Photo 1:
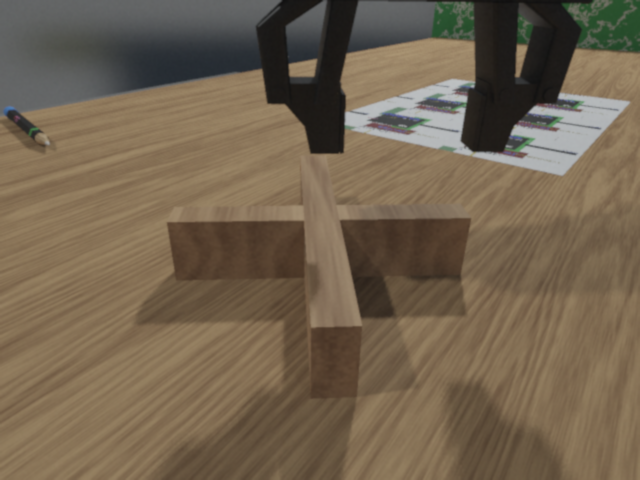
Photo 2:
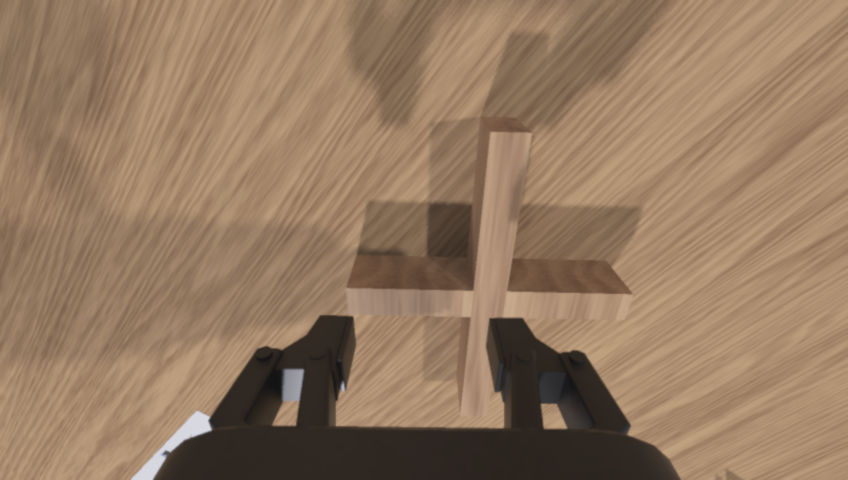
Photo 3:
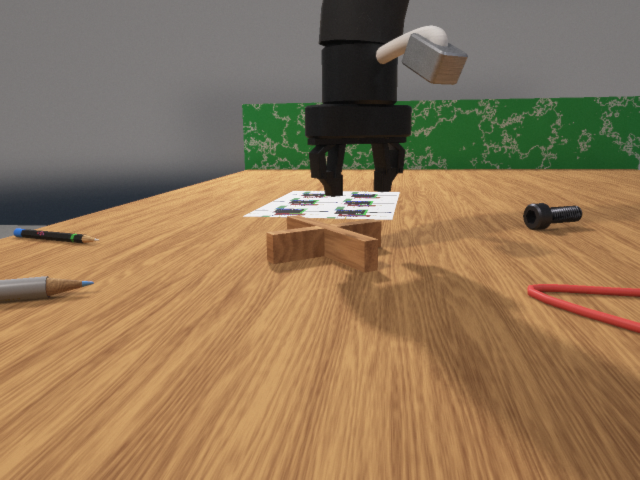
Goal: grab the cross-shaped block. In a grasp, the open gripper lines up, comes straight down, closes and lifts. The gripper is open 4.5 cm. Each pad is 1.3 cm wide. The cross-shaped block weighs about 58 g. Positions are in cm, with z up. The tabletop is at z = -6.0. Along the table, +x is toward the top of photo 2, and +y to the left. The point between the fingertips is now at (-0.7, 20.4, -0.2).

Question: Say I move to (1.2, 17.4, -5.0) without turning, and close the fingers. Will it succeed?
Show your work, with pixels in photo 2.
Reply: Open fingertips: (439, 219) and (543, 220)
Their height above the table: 1.0 cm
Way in: clear.
The fingers overlap it by 1.7 cm from their tips.
Width at the pads: 1.3 cm
Once gripped, the pads press on it head-on.
Weight: about 58 g
Center of mass: (484, 286), 3.2 cm horizontally from the middle of where it's gripped
The pads can hold that.
Answer: Yes
